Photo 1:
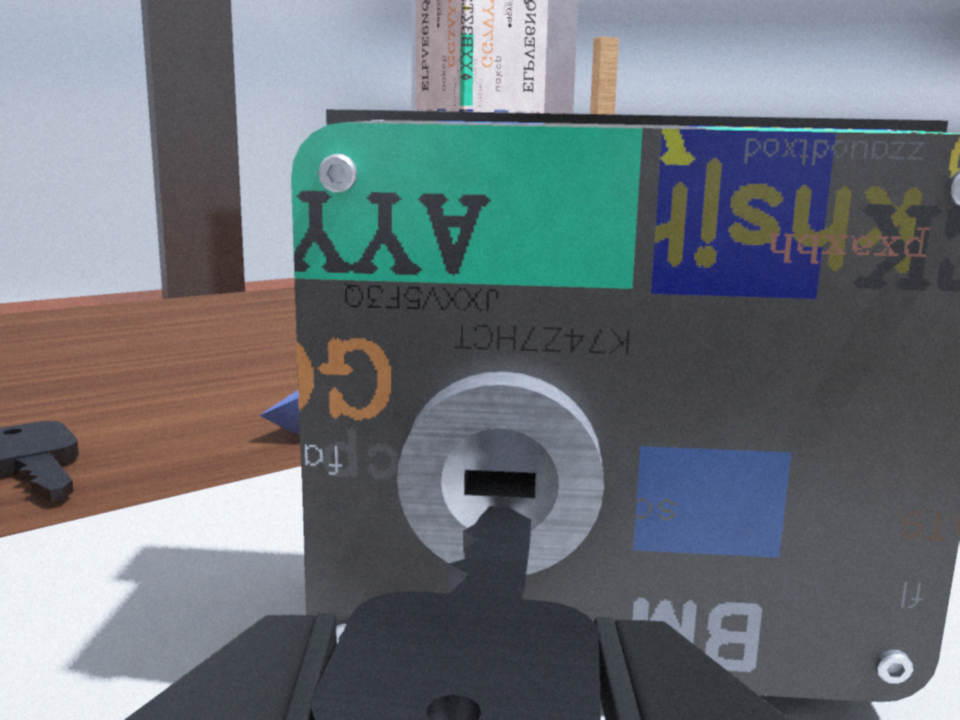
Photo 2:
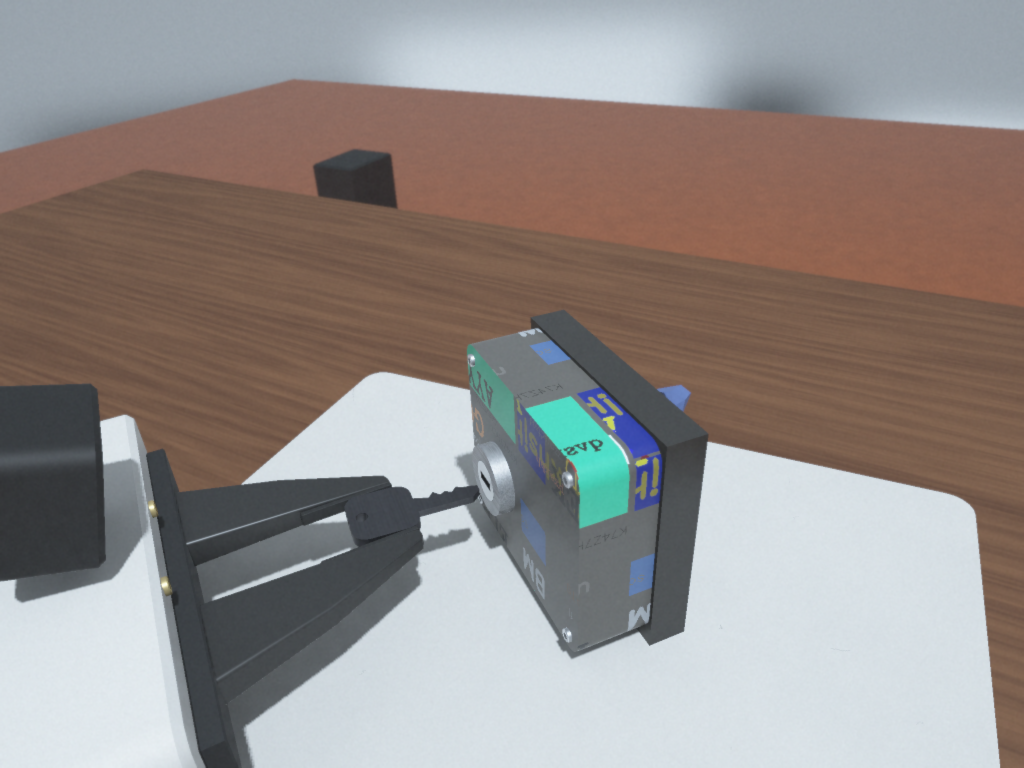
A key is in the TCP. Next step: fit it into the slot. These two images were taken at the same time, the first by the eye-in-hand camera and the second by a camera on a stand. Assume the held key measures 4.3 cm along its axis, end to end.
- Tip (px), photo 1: (499, 516)
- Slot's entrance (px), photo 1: (499, 483)
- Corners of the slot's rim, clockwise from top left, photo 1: (464, 469), (536, 472), (535, 498), (463, 495)
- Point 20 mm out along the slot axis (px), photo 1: (490, 565)
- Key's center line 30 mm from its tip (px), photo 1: (467, 667)
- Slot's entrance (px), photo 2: (485, 480)
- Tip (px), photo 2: (478, 490)
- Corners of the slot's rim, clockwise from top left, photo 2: (480, 469), (490, 484), (490, 491), (481, 477)
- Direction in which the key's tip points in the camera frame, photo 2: [0.93, -0.21, 0.29]
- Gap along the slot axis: 3 mm
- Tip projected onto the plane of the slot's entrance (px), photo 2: (486, 487)
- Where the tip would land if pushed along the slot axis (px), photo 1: (500, 507)
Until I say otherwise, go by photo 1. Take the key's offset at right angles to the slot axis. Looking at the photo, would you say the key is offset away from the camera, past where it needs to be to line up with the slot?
Yes
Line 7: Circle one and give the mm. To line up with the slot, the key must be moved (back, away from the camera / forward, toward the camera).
Forward, toward the camera, 3 mm
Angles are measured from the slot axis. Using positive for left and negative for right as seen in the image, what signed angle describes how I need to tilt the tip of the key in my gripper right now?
2°
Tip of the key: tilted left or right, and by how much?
Right by 2°
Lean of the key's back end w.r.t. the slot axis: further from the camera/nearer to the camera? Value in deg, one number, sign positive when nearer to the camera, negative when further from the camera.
0
